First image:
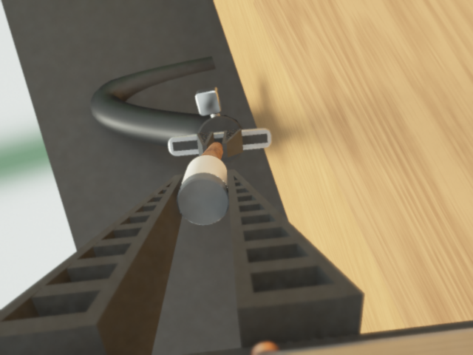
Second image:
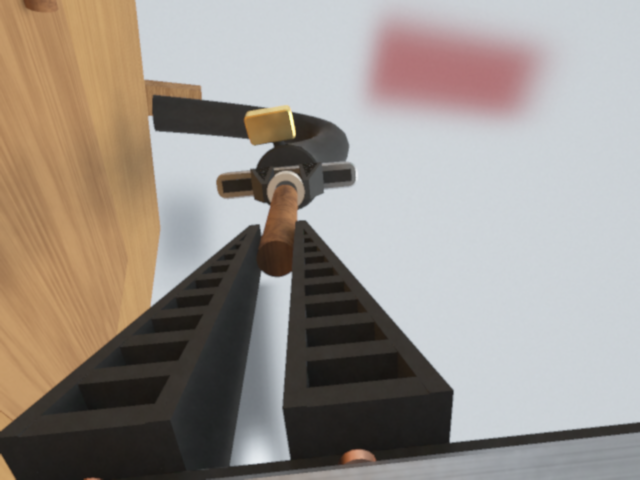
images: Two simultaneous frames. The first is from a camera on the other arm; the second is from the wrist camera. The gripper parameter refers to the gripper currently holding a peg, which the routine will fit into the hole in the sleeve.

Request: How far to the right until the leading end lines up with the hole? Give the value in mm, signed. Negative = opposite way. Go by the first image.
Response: -0.1
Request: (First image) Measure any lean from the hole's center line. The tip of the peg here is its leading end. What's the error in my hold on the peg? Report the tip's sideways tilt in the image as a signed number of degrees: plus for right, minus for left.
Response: -3.9°
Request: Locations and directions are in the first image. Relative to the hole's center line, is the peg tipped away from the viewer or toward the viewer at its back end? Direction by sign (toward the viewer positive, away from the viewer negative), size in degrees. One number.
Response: -7.2
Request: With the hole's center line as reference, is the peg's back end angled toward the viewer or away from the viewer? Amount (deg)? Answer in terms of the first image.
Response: Away, 7.2 deg
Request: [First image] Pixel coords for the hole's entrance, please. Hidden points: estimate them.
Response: [207, 174]
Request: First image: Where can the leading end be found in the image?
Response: [208, 162]
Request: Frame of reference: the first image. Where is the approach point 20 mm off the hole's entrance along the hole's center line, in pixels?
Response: [208, 165]
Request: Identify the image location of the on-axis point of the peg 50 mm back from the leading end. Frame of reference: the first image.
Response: [213, 154]
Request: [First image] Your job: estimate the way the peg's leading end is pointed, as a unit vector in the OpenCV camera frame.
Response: [0.01, 0.21, -0.98]
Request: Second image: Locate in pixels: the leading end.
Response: [285, 196]
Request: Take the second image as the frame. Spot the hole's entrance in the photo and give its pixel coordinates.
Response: [285, 192]
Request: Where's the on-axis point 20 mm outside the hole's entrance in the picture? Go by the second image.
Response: [285, 195]
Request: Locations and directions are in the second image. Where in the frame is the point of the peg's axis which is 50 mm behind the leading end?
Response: [281, 222]
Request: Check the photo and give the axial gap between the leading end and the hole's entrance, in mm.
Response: 27.6 mm
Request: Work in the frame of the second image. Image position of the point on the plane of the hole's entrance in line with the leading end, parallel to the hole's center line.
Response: [285, 192]
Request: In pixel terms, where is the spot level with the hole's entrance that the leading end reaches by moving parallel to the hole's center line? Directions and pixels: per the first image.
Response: [207, 175]
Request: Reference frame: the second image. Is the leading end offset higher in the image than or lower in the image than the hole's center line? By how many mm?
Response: Lower, 0.2 mm
